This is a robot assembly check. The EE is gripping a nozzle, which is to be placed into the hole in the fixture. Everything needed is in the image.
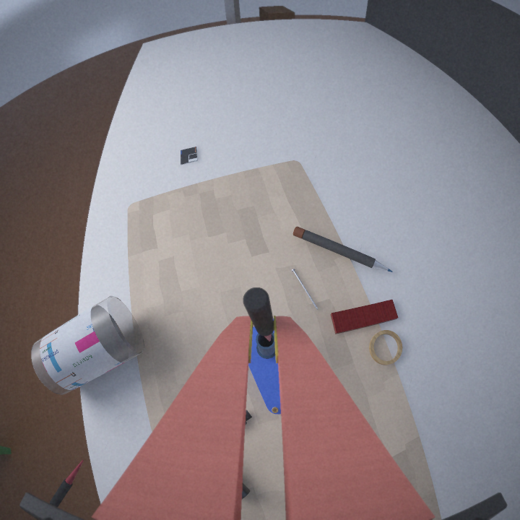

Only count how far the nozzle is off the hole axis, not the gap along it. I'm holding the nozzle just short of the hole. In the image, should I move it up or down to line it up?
up
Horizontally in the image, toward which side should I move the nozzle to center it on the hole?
The left.
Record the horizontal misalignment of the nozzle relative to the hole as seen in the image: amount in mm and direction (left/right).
2.8 mm right
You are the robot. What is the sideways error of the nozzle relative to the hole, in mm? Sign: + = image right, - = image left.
+2.8 mm
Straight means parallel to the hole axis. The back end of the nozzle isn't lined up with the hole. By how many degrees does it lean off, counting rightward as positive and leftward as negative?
-2.5°
